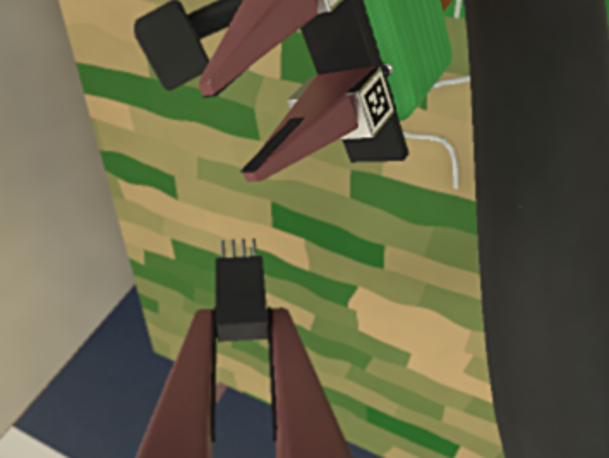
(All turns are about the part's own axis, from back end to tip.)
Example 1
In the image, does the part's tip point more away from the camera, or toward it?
away
